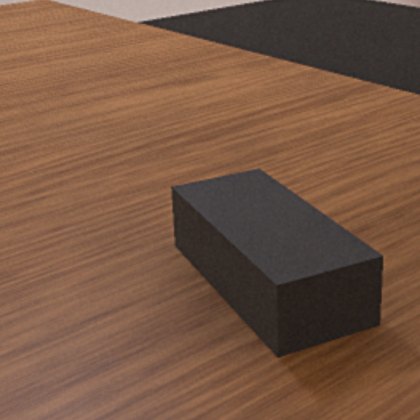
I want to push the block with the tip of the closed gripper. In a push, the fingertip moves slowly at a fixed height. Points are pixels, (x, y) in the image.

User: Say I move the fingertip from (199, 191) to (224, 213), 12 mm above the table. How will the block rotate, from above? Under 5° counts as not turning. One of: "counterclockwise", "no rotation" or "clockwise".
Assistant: no rotation
